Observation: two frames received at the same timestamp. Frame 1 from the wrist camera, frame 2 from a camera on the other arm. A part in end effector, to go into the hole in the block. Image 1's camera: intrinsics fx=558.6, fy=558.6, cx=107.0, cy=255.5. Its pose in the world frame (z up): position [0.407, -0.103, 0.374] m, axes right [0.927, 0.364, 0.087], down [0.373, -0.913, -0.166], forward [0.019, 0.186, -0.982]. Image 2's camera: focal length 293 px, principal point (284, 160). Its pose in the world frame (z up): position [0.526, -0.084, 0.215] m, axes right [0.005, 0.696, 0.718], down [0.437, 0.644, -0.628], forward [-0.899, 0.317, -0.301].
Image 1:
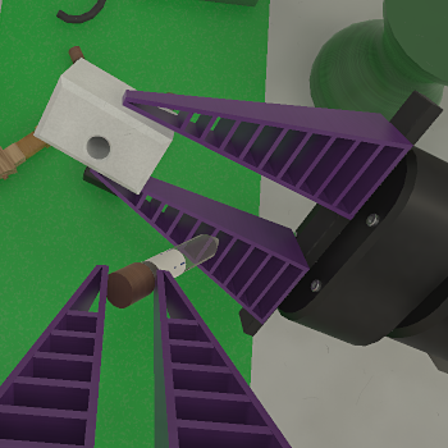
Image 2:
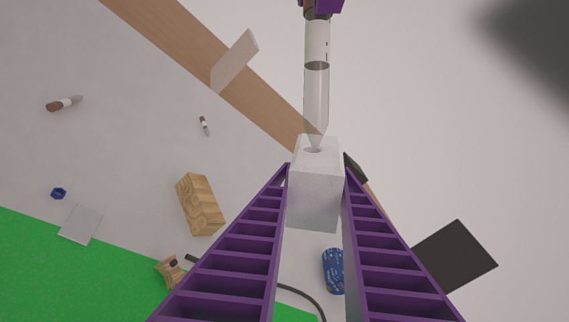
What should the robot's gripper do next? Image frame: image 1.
Swing the part's tail end 29.4° right and 3.1° away from the camera, pivoting on its tip. Move the part 47.4 mm left and 11.8 mm toward the camera. Then slide it straight in.
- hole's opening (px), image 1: (97, 148)
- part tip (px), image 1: (216, 240)
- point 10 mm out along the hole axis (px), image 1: (91, 158)
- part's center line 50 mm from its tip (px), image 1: (125, 286)
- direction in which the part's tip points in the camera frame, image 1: [0.62, -0.26, 0.74]
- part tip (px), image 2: (315, 146)
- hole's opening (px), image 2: (312, 148)
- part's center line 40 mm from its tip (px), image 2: (317, 23)
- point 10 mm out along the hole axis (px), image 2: (314, 129)
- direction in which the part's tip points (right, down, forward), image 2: [-0.03, 1.00, -0.06]
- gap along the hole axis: 21.5 mm
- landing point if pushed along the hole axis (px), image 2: (309, 203)
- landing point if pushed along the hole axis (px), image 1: (217, 212)
